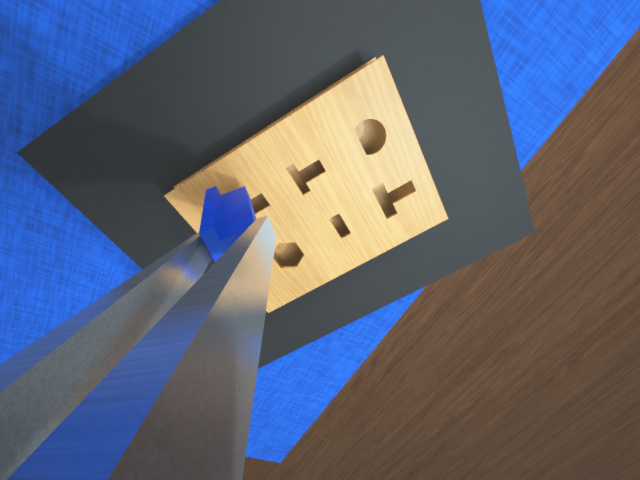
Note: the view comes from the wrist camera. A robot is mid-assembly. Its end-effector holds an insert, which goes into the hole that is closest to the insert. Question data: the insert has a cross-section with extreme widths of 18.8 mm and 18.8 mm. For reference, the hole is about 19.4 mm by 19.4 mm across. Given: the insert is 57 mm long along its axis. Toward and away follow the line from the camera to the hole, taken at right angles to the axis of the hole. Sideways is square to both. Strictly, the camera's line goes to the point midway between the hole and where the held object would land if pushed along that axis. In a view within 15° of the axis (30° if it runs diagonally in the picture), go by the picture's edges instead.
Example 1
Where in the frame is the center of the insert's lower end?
(231, 199)
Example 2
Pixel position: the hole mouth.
(252, 207)
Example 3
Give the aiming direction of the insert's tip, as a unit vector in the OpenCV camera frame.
[-0.28, -0.42, 0.86]
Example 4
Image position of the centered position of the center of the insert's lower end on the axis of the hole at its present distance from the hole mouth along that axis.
(249, 214)
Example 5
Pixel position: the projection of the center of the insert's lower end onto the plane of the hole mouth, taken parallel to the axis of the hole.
(234, 192)
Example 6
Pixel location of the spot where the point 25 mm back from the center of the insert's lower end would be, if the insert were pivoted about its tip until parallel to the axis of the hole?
(222, 217)
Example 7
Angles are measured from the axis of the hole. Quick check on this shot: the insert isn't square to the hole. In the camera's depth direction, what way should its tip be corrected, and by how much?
Toward the camera, 7°
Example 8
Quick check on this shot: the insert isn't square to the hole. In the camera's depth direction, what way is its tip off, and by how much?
Away from the camera, 7°
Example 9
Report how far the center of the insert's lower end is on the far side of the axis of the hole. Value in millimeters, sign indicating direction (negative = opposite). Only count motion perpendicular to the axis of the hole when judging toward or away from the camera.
-4
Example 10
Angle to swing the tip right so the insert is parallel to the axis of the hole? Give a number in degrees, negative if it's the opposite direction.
9
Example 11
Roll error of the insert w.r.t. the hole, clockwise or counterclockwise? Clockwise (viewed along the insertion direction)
Clockwise
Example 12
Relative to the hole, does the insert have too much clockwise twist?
Yes.
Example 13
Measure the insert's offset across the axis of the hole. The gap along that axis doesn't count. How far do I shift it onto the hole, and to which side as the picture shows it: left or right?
12 mm to the right
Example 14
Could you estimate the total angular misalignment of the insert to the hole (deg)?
11
